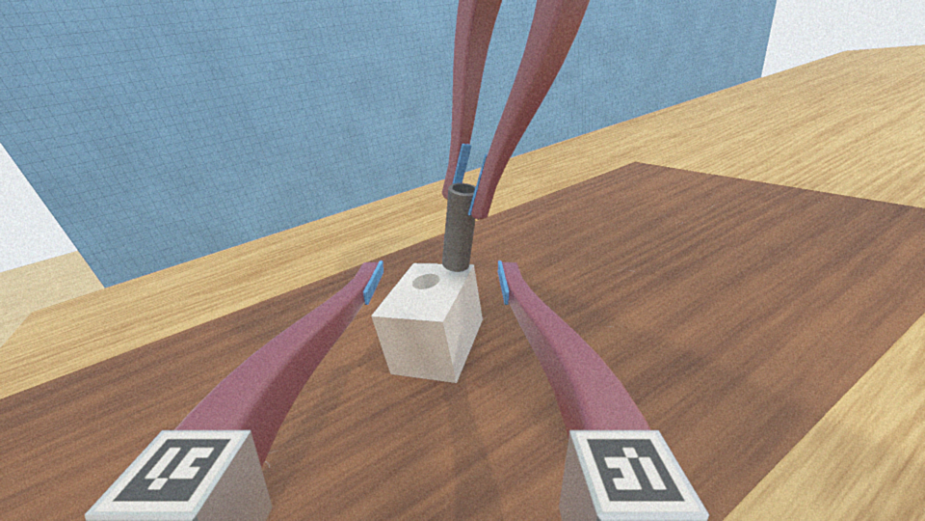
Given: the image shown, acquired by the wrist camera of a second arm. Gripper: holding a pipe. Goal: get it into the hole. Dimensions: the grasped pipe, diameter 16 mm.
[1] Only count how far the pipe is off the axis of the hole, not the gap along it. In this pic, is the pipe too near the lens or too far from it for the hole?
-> Too far

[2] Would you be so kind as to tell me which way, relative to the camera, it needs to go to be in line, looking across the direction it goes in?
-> Toward the camera

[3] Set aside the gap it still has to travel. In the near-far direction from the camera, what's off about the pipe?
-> It's too far from the camera.

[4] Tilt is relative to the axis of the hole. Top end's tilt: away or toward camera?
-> toward

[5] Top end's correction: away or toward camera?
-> away

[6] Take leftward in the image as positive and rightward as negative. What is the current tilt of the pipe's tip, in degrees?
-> 14°

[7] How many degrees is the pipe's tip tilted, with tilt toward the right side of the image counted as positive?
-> -14°

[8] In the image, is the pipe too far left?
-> No
